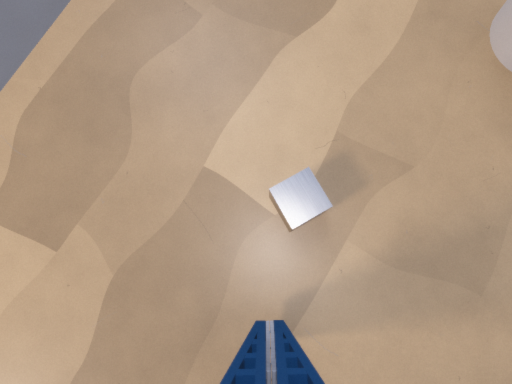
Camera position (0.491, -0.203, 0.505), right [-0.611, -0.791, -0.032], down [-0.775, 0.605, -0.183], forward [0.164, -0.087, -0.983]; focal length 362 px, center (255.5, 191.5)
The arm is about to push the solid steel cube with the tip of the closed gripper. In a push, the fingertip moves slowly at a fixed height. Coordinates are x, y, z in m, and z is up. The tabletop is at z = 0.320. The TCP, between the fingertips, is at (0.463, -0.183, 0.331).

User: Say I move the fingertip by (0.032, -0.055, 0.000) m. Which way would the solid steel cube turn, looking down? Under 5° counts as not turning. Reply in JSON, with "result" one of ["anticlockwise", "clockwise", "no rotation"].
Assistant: {"result": "anticlockwise"}
